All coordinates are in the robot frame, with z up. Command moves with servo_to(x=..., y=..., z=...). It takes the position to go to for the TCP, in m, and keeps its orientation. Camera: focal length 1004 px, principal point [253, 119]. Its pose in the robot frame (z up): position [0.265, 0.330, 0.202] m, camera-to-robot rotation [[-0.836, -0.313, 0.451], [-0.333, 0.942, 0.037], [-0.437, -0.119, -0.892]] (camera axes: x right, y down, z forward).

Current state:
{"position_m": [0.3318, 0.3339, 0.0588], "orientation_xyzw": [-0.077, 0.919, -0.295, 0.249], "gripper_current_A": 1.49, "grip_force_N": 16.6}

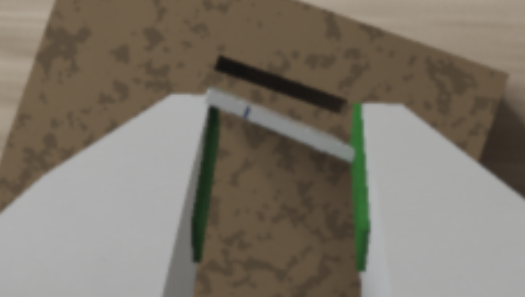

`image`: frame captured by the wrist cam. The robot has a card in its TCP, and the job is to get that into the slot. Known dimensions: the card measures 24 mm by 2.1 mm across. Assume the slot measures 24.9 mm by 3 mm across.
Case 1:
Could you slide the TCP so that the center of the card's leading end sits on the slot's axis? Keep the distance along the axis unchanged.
servo_to(x=0.3319, y=0.3280, z=0.0589)

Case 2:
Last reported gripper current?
1.49 A

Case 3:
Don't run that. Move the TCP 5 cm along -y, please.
servo_to(x=0.3318, y=0.2839, z=0.0588)
